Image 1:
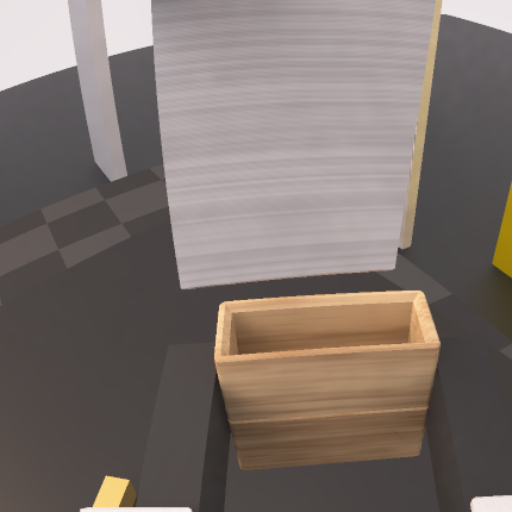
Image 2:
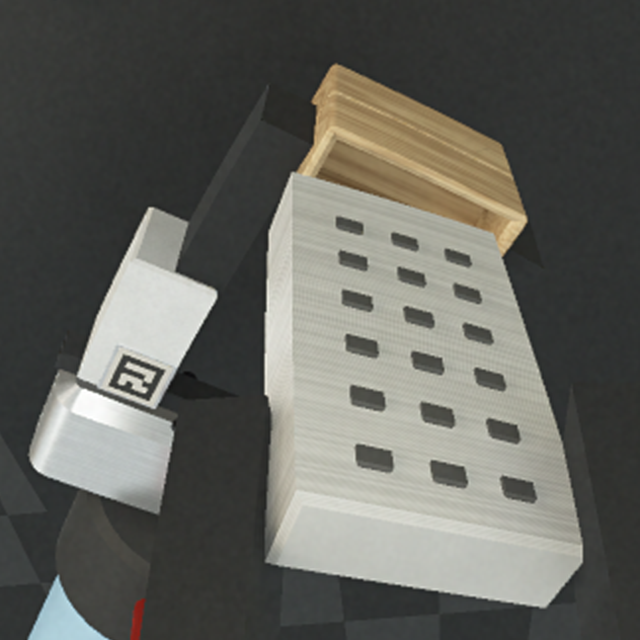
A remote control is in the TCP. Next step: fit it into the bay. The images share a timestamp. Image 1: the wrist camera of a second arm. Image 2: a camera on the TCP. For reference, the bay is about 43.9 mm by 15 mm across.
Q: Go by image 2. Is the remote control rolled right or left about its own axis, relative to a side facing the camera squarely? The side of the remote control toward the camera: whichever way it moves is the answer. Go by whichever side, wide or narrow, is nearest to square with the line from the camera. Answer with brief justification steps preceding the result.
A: Across its tip, its midline runs from x=286, y=201 to x=472, y=255
Square to the camera, that would run from x=282, y=245 to x=482, y=213
So it's rolled about 30° right
Answer: right

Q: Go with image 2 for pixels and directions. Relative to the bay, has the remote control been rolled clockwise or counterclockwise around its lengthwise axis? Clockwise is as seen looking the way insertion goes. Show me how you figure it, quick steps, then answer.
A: Across its tip, its midline runs from x=286, y=201 to x=472, y=255
Matched to the bay, that would run from x=290, y=191 to x=467, y=264
So it's rolled about 6° counterclockwise
Answer: counterclockwise

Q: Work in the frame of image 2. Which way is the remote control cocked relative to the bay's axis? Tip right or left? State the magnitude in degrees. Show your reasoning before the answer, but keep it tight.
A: Tip at x=382, y=228
50 mm back along its center line: x=406, y=385
If it were straight, that would be at x=394, y=380
The difference has a component of 12.0 px right
At about 6.25 px/mm, that's 12.0 / 6.25 = 1.9 mm
Its tail end leans asin(1.9 / 50) = 2° that way, so its tip points left
Answer: left, 2 deg

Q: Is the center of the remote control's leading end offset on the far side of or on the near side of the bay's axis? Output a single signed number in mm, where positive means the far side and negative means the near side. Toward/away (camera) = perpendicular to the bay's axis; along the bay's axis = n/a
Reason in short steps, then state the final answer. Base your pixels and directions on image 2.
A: Image 2: tip at x=382, y=228, bay at x=410, y=209
Image 1: tip at x=285, y=261, bay at x=325, y=321
Let g be the gap along the axis, d the offset away from image 2's camera, and s the offset to the right in image 2
s ≈ -6.3 mm
In image 2 it looks 3.0 mm out along the axis: 0.47 g + 0.88 d + 0.03 s = 3.0
In image 1 it looks 12.7 mm out along the axis: 0.76 g - 0.51 d + 0.4 s = 12.7
Solving: g = 16.5 mm, d = -5.2 mm
Answer: -5.2

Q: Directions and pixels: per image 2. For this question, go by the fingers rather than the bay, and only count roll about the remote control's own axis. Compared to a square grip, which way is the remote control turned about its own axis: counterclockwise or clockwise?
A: clockwise

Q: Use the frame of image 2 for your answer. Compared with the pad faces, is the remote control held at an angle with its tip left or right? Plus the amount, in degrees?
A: left, 5 deg

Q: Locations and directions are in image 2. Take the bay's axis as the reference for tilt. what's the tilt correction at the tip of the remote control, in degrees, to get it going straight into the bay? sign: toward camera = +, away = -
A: -2°

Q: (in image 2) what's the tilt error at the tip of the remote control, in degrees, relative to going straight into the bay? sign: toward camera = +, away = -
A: +2°
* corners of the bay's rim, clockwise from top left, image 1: x=231, y=307, x=413, y=296, x=426, y=337, x=227, y=350
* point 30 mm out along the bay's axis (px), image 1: x=324, y=205
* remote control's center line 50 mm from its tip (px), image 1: x=290, y=20
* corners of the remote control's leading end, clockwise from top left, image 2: x=296, y=175, x=484, y=233, x=460, y=278, x=276, y=225
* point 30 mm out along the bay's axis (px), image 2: x=419, y=281
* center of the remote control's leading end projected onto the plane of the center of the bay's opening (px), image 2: x=379, y=192
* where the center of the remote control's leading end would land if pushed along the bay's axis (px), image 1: x=289, y=321
